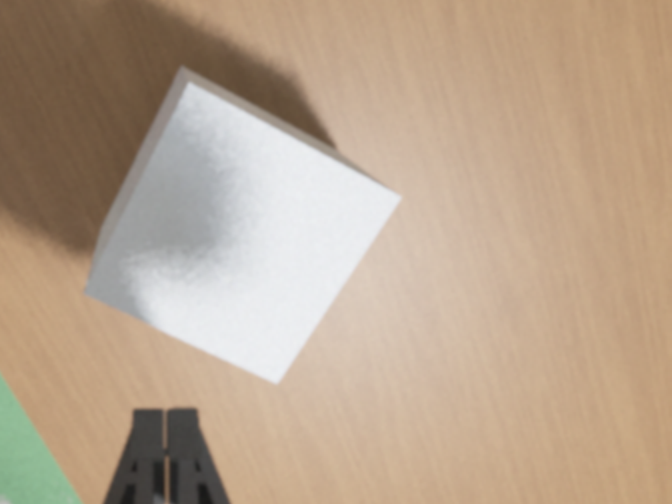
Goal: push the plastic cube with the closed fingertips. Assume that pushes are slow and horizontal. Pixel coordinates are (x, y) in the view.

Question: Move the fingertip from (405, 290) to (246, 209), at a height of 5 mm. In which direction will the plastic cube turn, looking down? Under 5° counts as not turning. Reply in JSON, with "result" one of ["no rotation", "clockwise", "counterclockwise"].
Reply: {"result": "no rotation"}
